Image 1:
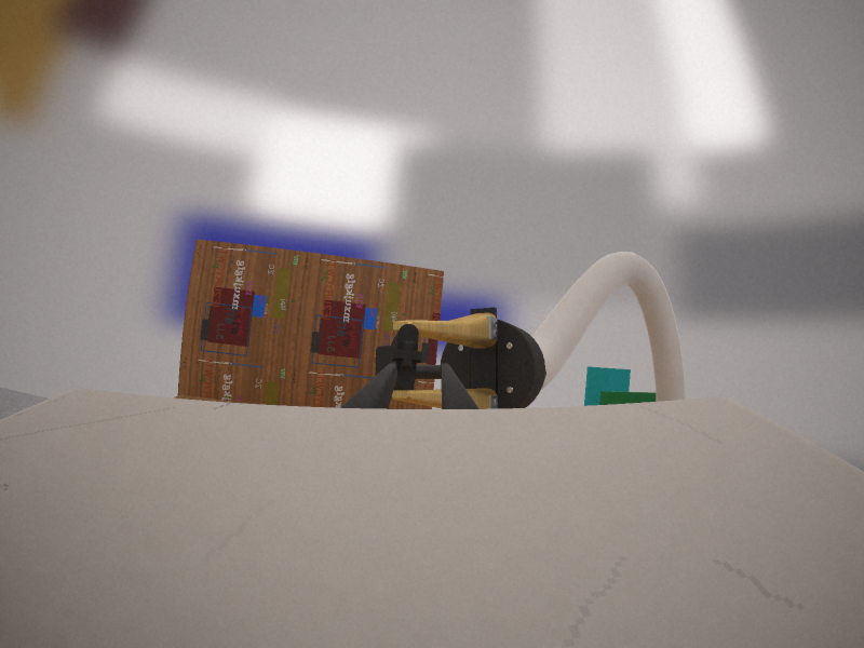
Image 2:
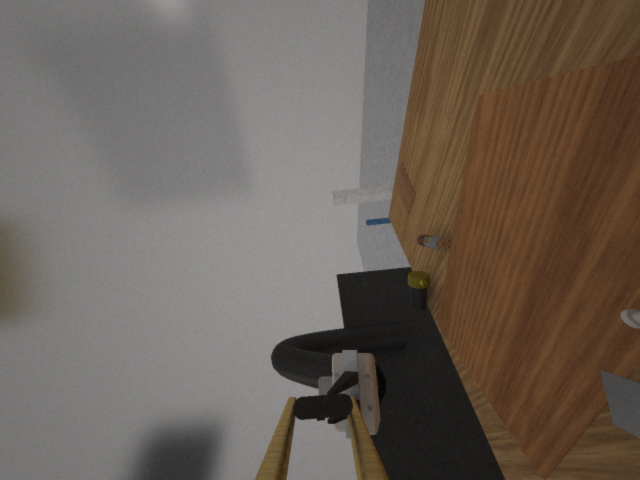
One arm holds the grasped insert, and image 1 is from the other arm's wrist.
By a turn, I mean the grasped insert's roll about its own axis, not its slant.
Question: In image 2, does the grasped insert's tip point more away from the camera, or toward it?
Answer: away

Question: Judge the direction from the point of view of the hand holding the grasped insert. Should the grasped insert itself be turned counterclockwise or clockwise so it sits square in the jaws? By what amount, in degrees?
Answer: clockwise, 4.1 degrees

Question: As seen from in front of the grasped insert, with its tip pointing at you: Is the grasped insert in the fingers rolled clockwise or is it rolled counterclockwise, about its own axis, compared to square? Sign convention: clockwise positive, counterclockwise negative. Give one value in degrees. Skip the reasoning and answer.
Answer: 4.1
